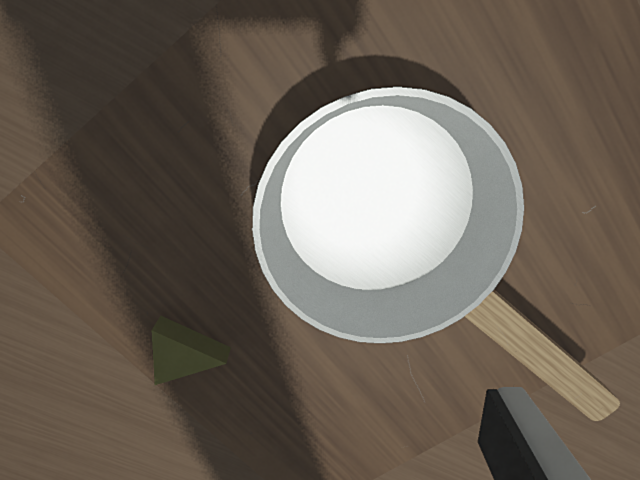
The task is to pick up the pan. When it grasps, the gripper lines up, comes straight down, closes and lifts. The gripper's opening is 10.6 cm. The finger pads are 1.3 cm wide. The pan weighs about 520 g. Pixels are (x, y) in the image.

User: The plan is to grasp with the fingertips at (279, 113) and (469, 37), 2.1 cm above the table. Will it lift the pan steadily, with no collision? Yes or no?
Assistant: No
